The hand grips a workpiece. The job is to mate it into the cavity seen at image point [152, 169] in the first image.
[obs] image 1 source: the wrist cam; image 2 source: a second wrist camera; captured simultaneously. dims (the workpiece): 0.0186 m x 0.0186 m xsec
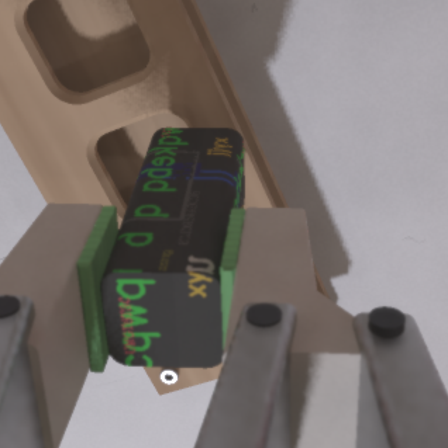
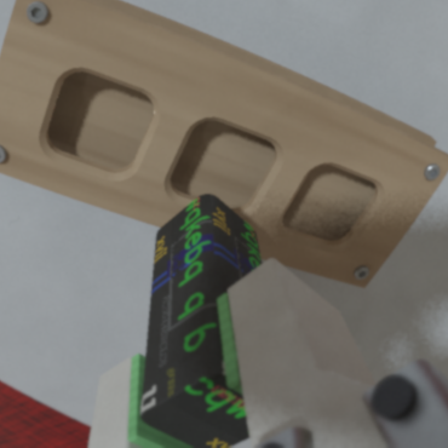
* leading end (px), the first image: (199, 168)
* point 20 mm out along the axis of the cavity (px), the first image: (134, 214)
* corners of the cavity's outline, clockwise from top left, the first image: (84, 143), (176, 108), (219, 195), (130, 226)
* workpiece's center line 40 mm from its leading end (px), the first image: (172, 283)
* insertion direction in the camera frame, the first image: [0.08, -0.45, 0.89]
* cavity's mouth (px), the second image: (223, 172)
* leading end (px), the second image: (206, 235)
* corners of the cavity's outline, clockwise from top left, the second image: (200, 116), (285, 149), (244, 220), (163, 194)
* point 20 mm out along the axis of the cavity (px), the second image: (233, 220)
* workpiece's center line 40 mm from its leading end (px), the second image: (213, 372)
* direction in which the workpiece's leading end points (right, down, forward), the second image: [0.01, -0.45, 0.89]
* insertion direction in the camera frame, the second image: [-0.03, -0.46, 0.89]
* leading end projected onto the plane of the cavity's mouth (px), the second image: (203, 213)
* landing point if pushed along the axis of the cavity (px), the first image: (204, 149)

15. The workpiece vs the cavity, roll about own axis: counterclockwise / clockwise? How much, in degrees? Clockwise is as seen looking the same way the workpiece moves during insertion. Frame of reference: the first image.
clockwise, 22.0 degrees

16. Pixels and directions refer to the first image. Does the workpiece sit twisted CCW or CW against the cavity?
It sits twisted 22.0° CW.

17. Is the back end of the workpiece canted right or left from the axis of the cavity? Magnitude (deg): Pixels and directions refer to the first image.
right, 1.7 degrees

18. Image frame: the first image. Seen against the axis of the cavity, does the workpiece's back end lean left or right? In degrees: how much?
right, 1.7 degrees

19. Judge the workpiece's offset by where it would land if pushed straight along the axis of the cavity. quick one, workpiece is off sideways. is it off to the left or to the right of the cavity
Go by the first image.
to the right

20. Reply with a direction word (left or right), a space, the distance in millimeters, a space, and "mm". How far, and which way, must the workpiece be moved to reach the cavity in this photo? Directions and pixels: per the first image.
left 9.1 mm

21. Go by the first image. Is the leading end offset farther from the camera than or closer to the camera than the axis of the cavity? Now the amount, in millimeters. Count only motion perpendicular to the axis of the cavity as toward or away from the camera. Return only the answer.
closer, 8.8 mm

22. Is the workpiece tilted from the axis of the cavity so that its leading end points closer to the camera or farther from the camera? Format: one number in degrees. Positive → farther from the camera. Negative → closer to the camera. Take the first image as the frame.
-1.7

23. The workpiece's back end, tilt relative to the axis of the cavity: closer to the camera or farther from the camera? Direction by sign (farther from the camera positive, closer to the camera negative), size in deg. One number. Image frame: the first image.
1.7

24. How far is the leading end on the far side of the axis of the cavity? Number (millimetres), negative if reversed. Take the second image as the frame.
10.9

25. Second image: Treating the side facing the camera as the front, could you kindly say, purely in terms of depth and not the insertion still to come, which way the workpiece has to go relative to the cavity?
Toward the front
